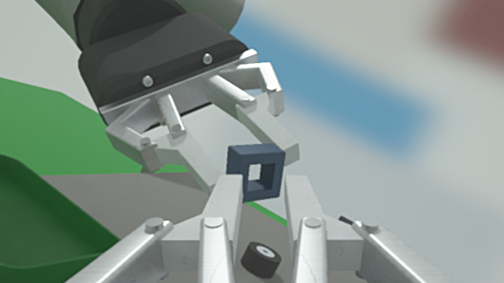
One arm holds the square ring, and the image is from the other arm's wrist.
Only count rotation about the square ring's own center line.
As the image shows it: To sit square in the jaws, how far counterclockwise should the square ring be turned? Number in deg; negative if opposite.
23
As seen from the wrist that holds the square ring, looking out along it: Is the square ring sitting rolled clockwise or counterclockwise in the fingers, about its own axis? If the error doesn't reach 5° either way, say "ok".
Counterclockwise
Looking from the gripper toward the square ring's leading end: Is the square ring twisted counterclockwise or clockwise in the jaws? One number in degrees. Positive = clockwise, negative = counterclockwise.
-23
